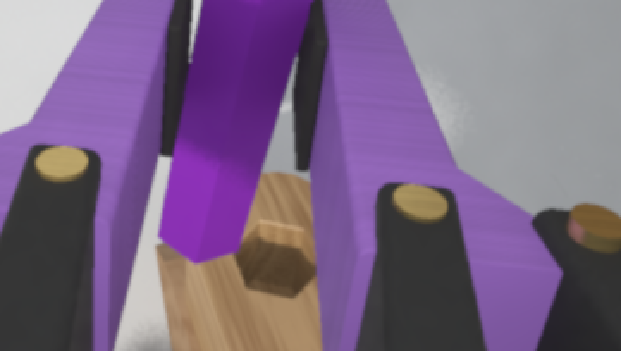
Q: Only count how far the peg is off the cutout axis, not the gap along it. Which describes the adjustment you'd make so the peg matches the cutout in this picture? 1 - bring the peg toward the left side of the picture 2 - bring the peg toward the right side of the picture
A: 2
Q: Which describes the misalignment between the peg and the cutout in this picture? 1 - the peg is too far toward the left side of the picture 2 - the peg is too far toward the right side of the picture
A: 1
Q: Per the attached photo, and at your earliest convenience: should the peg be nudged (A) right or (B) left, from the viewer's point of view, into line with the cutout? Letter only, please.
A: A
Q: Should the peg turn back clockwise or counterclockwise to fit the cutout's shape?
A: counterclockwise
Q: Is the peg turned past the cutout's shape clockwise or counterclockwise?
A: clockwise
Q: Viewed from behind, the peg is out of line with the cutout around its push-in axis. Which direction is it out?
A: Clockwise
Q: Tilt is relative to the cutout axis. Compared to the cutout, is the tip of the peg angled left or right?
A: Left.
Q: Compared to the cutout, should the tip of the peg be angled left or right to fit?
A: Right.
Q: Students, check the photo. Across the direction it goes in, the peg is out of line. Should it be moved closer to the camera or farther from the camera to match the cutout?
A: Farther
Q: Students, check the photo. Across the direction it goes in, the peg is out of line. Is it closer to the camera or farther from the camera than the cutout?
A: Closer
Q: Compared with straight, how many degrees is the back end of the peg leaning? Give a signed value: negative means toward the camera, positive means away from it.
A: +3°
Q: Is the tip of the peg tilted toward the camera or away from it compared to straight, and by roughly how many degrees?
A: Toward the camera, 3°
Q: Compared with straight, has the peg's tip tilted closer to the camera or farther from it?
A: Closer to the camera.
